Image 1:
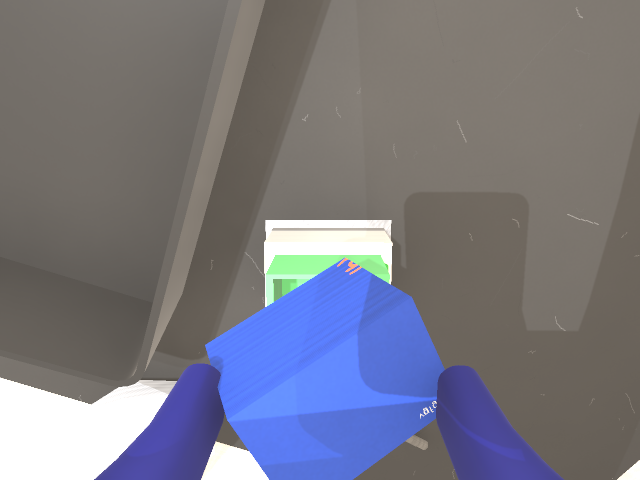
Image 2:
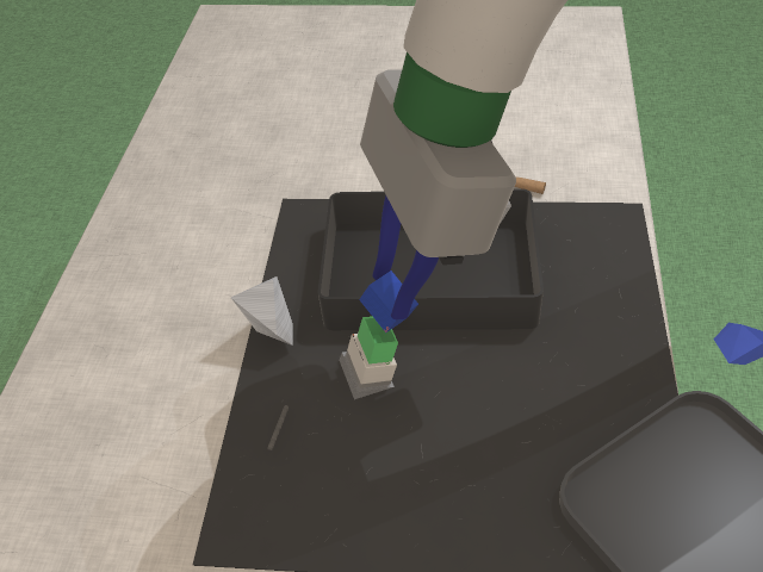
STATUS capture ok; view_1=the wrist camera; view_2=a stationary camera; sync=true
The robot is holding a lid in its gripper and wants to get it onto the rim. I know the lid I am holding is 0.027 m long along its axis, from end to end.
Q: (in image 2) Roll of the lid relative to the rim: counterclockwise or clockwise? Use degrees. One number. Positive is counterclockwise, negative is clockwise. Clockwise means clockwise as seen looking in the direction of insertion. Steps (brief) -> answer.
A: Across its leading end, its midline runs from (369, 292) to (396, 325)
Matched to the rim, that would run from (378, 289) to (388, 328)
So it's rolled about 27° counterclockwise
Final answer: 27
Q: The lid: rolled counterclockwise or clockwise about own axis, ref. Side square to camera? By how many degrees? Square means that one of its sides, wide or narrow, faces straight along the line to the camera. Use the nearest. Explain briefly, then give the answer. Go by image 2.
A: Across its leading end, its midline runs from (369, 292) to (396, 325)
Square to the camera, that would run from (366, 296) to (400, 322)
So it's rolled about 16° clockwise
Final answer: 16 degrees clockwise
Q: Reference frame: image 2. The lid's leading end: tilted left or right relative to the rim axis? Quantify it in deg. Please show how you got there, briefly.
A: Leading end at (383, 309)
20 mm back along its center line: (391, 298)
If it were straight, that would be at (388, 290)
The difference has a component of 4.5 px right
At about 1.31 px/mm, that's 4.5 / 1.31 = 3.4 mm
Its rear end leans asin(3.4 / 20) = 10° that way, so its leading end points left
Final answer: 10 degrees left
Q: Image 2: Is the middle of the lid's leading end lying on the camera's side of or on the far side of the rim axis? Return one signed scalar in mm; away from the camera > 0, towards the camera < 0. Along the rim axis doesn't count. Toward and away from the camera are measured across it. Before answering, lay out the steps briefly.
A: Image 2: leading end at (383, 309), rim at (380, 330)
Image 1: leading end at (301, 342), rim at (327, 313)
Let g be the gap along the axis, d the offset away from image 2's camera, and s the offset to the right in image 2
s ≈ -2.8 mm
In image 2 it looks 16.2 mm out along the axis: 0.72 g + 0.7 d = 16.2
In image 1 it looks -5.4 mm across the axis (right is positive): -0.86 d + 0.51 s = -5.4
Solving: g = 18.0 mm, d = 4.6 mm
Final answer: 4.6
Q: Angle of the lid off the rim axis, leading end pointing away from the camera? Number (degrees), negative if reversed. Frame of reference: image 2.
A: 19
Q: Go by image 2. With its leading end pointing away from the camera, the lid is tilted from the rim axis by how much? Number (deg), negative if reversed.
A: 19
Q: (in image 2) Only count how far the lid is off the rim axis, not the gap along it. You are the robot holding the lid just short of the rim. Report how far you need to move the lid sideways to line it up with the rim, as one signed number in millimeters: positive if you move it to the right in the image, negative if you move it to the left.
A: +2.8 mm
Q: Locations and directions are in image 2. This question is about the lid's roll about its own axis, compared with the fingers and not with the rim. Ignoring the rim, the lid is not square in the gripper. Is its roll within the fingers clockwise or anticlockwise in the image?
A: Anticlockwise
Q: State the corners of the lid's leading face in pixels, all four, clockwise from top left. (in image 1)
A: (204, 344), (344, 257), (386, 340), (259, 425)
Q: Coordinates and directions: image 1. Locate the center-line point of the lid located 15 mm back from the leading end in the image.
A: (326, 374)
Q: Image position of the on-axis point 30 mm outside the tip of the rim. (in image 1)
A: (326, 367)
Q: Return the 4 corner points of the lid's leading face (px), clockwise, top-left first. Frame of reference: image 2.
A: (359, 299), (380, 285), (406, 318), (385, 333)
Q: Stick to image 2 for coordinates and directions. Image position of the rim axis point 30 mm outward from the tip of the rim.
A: (388, 303)
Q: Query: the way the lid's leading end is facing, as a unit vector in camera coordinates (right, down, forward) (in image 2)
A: [-0.30, 0.42, 0.85]
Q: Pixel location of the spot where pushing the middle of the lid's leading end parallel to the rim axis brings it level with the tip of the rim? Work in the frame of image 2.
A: (378, 325)
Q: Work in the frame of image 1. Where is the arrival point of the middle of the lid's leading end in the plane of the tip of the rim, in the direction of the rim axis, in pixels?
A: (305, 312)
